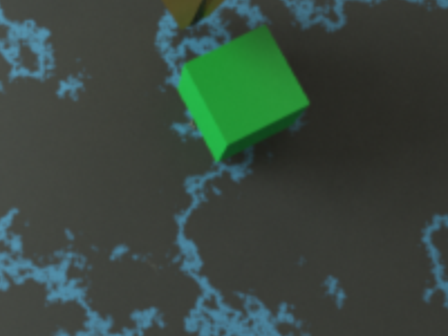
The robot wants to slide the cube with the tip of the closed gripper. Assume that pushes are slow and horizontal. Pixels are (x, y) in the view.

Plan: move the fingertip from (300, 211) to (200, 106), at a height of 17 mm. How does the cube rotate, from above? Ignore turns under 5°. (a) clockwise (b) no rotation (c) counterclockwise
a
